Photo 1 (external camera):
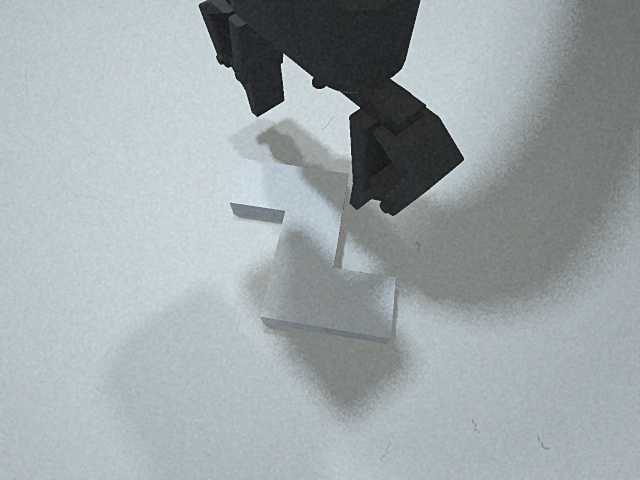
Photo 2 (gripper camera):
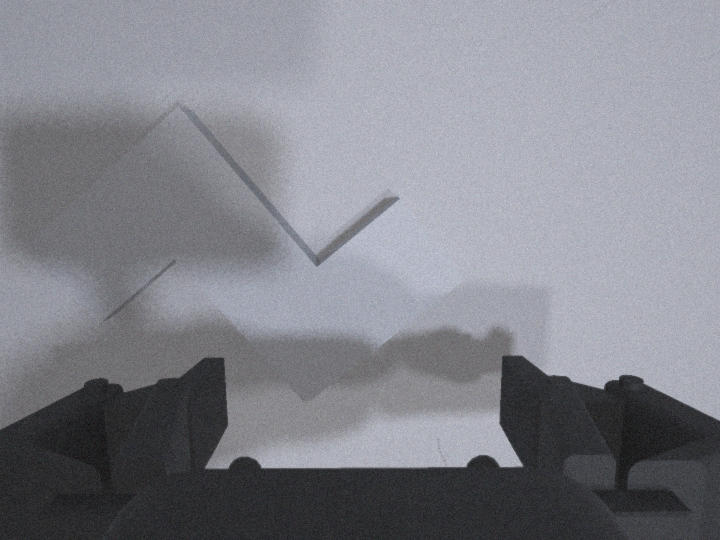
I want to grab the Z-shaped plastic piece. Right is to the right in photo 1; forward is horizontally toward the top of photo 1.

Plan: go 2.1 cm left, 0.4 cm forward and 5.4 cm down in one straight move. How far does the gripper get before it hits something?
About 1.5 cm
